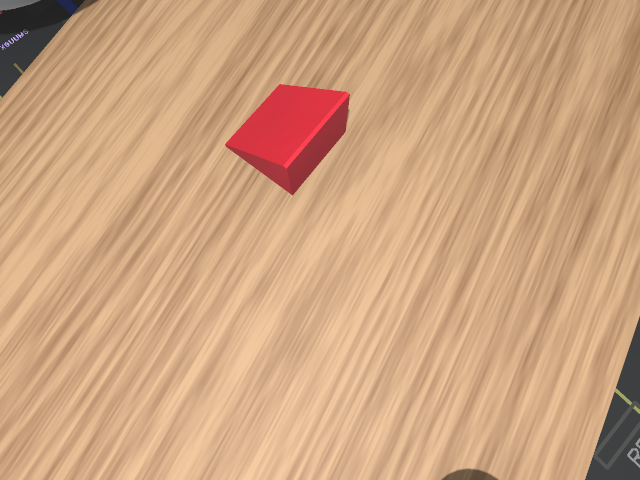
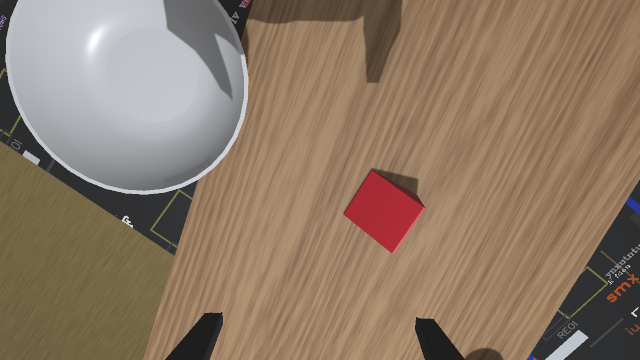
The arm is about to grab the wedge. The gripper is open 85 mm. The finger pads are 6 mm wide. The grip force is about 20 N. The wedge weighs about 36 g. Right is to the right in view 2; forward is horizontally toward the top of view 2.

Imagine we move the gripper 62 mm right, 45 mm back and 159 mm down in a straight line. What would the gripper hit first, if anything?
Nothing
